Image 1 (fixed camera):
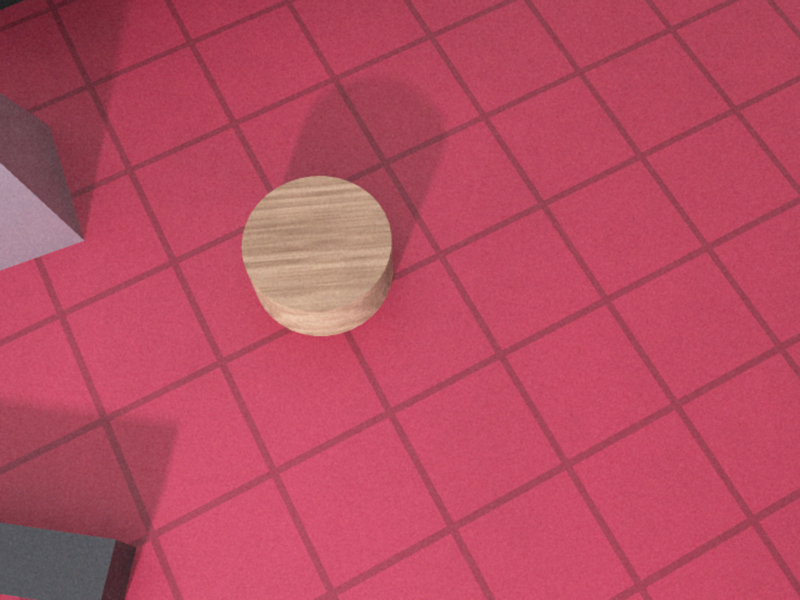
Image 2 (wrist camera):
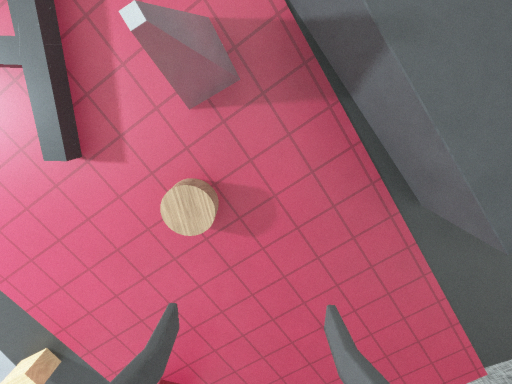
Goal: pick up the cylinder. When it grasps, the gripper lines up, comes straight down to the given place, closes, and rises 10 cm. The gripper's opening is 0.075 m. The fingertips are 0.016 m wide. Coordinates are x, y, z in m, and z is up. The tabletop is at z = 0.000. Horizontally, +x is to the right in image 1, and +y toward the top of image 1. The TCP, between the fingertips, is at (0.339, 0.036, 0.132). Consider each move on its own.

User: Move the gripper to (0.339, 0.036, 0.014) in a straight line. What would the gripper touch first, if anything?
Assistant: The cylinder

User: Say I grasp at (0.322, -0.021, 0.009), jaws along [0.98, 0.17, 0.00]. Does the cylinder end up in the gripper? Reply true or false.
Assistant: true

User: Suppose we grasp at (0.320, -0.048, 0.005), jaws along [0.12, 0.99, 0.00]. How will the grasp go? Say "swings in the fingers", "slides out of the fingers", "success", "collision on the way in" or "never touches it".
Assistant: collision on the way in

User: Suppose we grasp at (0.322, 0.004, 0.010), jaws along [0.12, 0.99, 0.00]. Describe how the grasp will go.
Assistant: A finger hits the cylinder on the way in.

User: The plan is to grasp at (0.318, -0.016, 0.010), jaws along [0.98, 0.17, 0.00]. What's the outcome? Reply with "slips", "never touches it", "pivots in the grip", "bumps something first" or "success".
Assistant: success

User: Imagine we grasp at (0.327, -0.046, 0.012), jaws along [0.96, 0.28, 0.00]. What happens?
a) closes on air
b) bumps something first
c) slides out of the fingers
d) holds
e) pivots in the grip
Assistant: c
